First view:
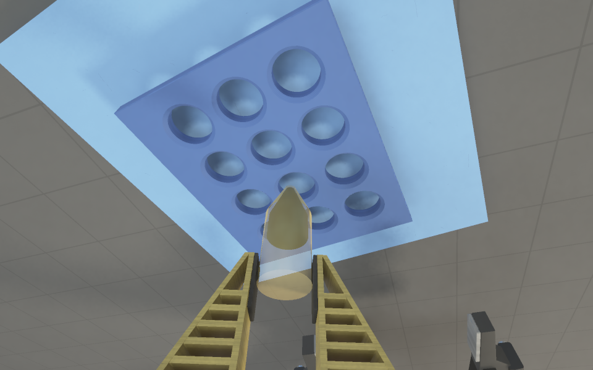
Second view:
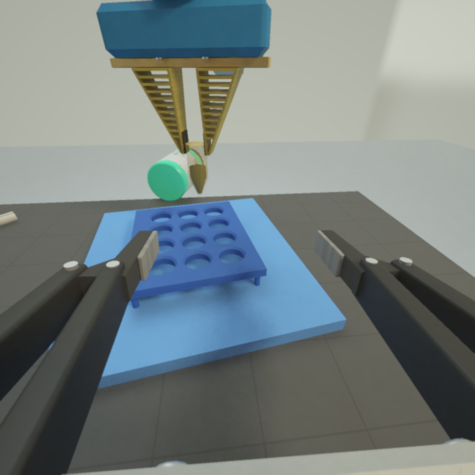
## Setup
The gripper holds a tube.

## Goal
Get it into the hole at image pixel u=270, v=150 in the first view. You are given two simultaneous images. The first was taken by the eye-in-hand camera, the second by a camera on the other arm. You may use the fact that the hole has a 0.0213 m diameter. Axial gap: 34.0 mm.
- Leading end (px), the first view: (290, 189)
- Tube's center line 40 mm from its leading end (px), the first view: (285, 270)
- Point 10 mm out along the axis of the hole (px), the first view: (269, 162)
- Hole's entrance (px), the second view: (190, 225)
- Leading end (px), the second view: (199, 193)
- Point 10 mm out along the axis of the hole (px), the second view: (189, 217)
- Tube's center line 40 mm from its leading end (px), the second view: (196, 150)
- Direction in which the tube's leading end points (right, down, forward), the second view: [-0.01, 0.84, 0.54]
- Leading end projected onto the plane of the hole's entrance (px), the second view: (202, 224)
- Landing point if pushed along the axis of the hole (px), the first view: (292, 143)
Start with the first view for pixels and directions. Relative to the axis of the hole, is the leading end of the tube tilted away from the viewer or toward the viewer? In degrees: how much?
Away, 0.5 deg
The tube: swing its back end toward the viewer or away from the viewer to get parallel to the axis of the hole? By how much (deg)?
Away, 0.5 deg
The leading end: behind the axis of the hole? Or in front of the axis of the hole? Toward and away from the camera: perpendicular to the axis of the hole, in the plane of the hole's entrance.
In front
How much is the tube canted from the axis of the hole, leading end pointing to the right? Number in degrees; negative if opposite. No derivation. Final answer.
0.0
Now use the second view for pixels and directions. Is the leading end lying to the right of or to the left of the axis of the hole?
Right
